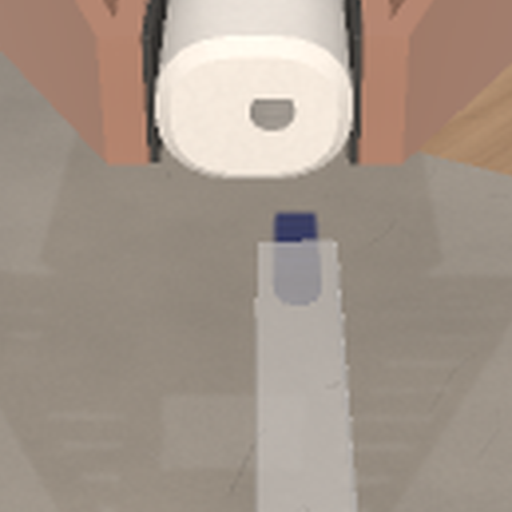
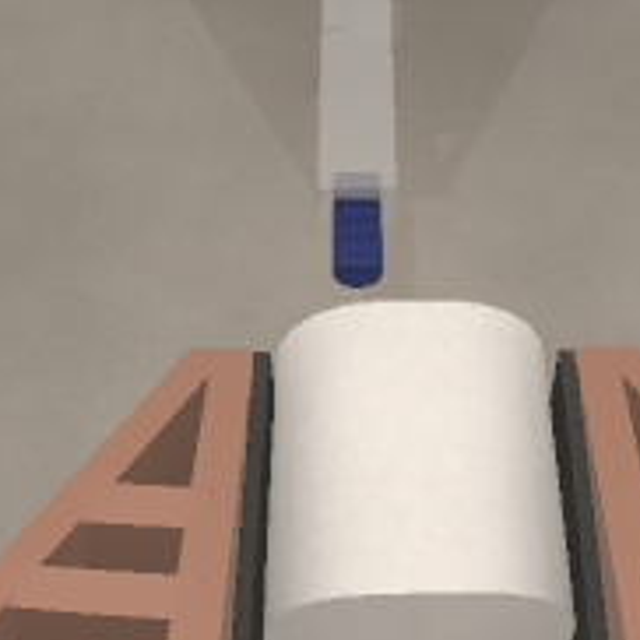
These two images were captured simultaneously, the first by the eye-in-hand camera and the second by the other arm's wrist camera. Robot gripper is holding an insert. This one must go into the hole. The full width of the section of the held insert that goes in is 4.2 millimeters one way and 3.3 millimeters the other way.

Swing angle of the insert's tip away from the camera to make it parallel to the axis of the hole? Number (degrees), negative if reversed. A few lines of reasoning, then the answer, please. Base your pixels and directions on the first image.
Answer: If it were straight, the insert would be seen about 35° from end-on
It's seen about 32° from end-on
Its back end leans 35 - 32 = 3° toward the camera, so its tip points away from the camera
Final answer: -3
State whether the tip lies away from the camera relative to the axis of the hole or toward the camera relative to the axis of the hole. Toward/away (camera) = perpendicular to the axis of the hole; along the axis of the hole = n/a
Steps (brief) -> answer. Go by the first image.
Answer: The first image: tip at (295, 223), hole at (272, 111)
The second image: tip at (357, 274), hole at (384, 348)
Let g be the gap along the axis, d the offset away from the first image's camera, and s the offset to the right in the first image
s ≈ 2.0 mm
In the first image it looks 10.1 mm out along the axis: 0.51 g + 0.86 d - 0.01 s = 10.1
In the second image it looks 6.2 mm out along the axis: 0.81 g - 0.59 d + 0.02 s = 6.2
Solving: g = 11.3 mm, d = 5.1 mm
Final answer: away
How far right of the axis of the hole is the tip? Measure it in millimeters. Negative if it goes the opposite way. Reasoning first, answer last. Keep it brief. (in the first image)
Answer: Tip at (295, 223), hole at (272, 111)
Gap along the axis ≈ 11.4 mm
Pushed straight in, it lands at (293, 155)
Its miss has a component of 20.2 px right
Scale that way ≈ 10.36 px/mm
Offset = 20.2 / 10.36 = 1.9 mm
Final answer: +1.9
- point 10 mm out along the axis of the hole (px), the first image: (272, 168)
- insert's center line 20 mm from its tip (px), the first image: (300, 356)
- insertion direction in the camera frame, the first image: [-0.02, -0.57, 0.82]
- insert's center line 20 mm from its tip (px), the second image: (356, 99)
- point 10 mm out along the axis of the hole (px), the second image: (382, 246)
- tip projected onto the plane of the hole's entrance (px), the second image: (357, 387)
